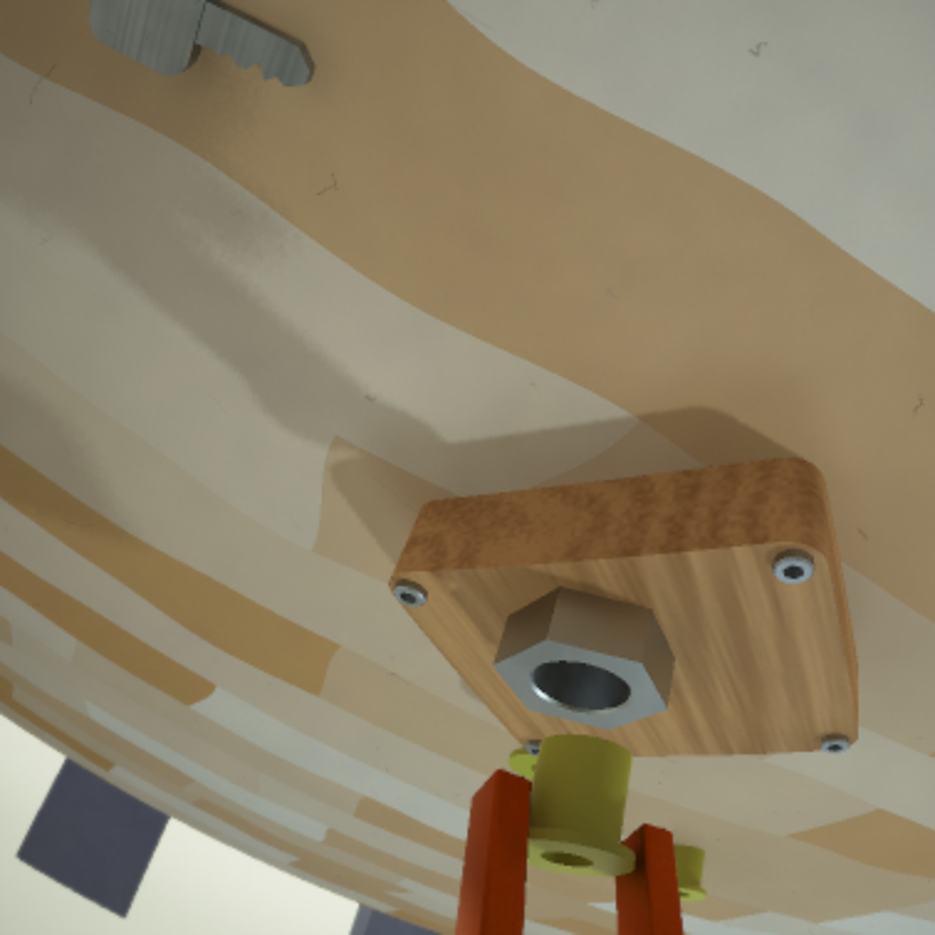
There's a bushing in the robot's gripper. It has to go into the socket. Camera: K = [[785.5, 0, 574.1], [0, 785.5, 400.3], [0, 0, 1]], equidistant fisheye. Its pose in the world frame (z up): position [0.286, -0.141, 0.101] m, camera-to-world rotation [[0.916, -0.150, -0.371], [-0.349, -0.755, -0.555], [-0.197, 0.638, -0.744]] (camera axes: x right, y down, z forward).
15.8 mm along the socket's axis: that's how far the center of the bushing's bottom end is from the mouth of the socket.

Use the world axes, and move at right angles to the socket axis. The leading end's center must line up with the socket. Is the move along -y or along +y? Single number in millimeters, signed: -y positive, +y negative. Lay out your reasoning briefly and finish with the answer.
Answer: Move right ≈ -3.5 mm, along [0.90, -0.43, 0.00]
Move farther from the camera ≈ 7.0 mm, along [-0.43, -0.90, 0.00]
y: -3.5 × -0.43 + 7.0 × -0.9 = -4.8 mm
Final answer: +4.8
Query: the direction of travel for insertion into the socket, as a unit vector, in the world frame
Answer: [0.00, 0.00, -1.00]
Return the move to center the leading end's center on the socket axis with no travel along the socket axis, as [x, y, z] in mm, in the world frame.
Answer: [-6.2, -4.8, 0.0]
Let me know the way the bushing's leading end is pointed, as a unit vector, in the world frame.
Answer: [-0.02, 0.04, -1.00]
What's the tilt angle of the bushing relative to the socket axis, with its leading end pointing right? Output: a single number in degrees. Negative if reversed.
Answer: -2
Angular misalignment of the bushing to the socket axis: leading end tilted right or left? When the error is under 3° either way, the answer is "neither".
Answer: neither
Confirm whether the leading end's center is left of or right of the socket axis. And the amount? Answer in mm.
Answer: Right, 3.5 mm
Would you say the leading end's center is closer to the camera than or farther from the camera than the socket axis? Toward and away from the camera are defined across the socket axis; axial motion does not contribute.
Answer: Closer
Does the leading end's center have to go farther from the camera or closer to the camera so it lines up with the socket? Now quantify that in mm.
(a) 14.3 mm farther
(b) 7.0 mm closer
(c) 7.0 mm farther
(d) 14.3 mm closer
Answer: c
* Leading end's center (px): (586, 753)
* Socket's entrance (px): (580, 688)
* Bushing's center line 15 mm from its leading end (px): (571, 835)
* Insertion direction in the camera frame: [0.20, -0.64, 0.74]
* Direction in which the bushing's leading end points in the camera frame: [0.17, -0.66, 0.73]
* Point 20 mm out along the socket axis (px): (558, 784)
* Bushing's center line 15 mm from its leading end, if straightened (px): (568, 833)
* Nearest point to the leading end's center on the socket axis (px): (562, 763)
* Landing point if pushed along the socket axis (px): (602, 675)
